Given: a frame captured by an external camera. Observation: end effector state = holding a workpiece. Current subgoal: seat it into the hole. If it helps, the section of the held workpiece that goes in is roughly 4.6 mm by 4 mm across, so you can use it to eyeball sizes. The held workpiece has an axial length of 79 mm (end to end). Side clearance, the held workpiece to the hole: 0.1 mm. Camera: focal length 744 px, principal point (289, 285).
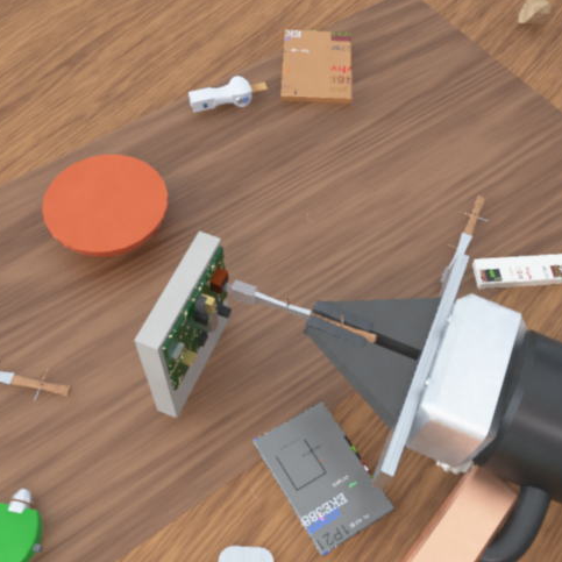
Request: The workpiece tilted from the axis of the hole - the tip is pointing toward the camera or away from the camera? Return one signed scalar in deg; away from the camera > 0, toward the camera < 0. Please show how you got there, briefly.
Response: If it were straight, the workpiece would be seen about 75° from end-on
It's seen about 69° from end-on
Its back end leans 75 - 69 = 6° toward the camera, so its tip points away from the camera
=> 6
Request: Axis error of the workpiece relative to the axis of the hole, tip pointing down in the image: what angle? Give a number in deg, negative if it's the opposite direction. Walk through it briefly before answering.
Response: Tip at (225, 286)
50 mm back along its center line: (318, 319)
If it were straight, that would be at (320, 321)
The difference has a component of 1.4 px up in the image
At about 2.09 px/mm, that's 1.4 / 2.09 = 0.7 mm
Its back end leans asin(0.7 / 50) = 1° that way, so its tip points down in the image
=> 1
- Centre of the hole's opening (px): (224, 282)
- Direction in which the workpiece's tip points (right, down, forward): [-0.90, -0.31, 0.29]
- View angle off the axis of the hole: 75 deg
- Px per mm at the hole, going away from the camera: 0.5
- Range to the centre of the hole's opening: 36.7 cm
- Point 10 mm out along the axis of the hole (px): (243, 289)
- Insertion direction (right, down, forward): [-0.92, -0.34, 0.19]
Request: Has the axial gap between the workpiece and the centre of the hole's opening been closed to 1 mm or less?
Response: Yes
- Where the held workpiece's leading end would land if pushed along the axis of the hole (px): (225, 285)
